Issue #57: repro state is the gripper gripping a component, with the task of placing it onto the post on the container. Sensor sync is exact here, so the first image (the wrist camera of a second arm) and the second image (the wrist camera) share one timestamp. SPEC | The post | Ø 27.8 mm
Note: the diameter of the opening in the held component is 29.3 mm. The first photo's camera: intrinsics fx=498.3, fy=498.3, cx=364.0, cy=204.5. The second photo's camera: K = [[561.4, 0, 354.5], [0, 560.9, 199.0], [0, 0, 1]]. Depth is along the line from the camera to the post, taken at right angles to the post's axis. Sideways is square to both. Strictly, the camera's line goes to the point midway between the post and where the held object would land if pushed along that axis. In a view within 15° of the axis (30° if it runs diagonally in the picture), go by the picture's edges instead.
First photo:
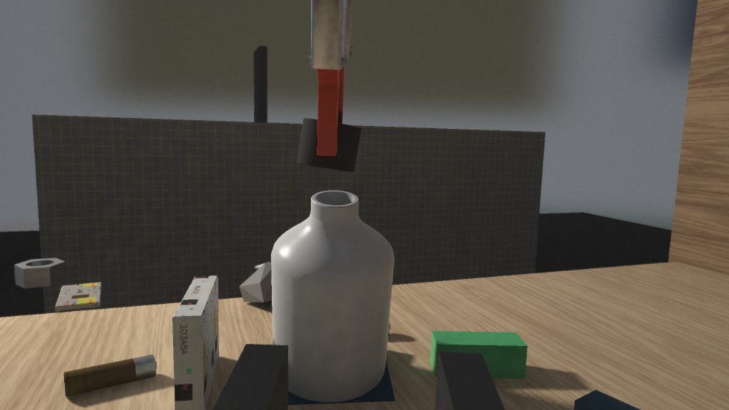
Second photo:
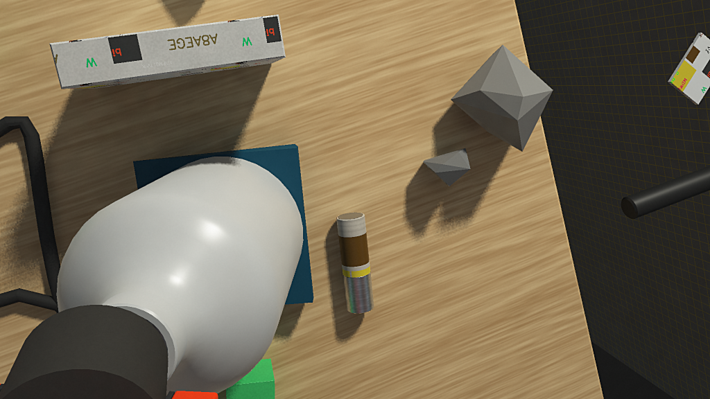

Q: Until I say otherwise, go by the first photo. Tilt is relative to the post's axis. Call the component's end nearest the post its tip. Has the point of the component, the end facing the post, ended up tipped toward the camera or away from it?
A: Toward the camera
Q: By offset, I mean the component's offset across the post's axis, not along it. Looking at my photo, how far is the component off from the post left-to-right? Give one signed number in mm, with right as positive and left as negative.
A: -6.0 mm
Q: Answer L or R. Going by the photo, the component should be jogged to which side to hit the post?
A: R
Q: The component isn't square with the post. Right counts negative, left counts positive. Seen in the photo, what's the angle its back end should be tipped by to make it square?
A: 7.6°
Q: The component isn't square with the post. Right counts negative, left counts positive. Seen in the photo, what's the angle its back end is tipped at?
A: -7.6°
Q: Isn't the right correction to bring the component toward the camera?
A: Yes
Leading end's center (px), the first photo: (325, 167)
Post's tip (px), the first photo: (335, 198)
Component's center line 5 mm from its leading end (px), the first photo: (326, 158)
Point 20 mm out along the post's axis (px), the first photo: (336, 165)
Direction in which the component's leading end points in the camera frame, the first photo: [-0.17, 0.98, 0.09]
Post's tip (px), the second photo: (126, 351)
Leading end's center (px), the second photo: (95, 365)
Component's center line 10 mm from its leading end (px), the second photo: (88, 391)
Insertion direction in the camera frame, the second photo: [0.01, -0.22, 0.98]
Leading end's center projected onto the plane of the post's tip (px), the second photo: (126, 331)
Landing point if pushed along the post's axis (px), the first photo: (324, 197)
